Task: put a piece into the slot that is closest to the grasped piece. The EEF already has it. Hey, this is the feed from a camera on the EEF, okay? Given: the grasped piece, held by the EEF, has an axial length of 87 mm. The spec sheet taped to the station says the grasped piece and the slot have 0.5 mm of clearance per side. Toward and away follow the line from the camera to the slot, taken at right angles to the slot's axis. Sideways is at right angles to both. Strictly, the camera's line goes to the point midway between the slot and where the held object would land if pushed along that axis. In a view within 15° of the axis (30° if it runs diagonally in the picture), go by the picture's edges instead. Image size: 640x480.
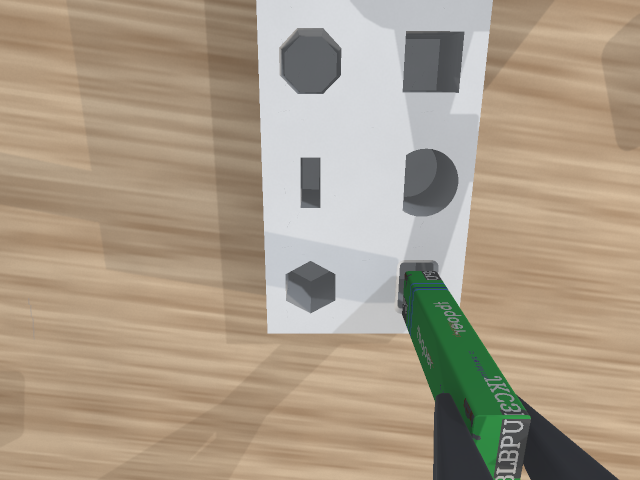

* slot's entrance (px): (416, 287)
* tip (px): (419, 294)
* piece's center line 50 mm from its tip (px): (453, 362)
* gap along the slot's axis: 6.7 mm
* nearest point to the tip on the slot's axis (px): (419, 294)
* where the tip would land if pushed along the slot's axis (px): (416, 287)
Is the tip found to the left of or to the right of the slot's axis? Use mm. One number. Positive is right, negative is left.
0.0
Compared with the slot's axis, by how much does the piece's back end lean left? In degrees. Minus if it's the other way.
0
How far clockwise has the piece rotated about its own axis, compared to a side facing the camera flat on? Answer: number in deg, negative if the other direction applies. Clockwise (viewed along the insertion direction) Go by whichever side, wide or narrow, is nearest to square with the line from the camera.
28
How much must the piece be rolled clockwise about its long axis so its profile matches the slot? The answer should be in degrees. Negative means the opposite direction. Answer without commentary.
0
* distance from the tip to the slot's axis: 0.0 mm
